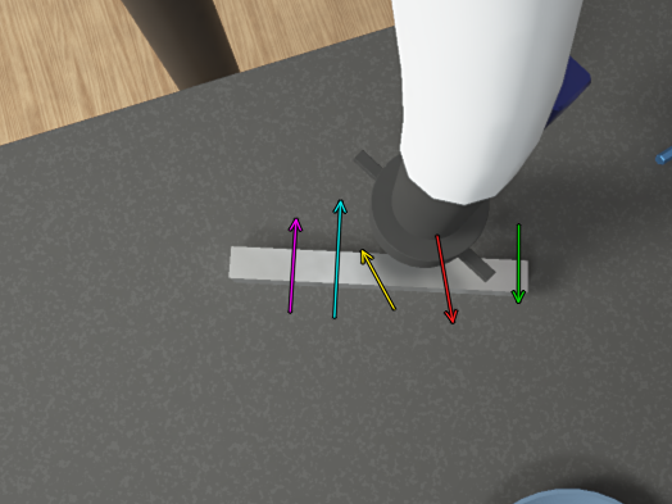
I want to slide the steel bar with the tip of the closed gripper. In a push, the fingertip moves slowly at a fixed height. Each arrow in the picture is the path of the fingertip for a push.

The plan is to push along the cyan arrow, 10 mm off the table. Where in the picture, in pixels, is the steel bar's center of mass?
(377, 272)

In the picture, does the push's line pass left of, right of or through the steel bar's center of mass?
Left of it

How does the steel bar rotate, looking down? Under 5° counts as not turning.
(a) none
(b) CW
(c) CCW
b
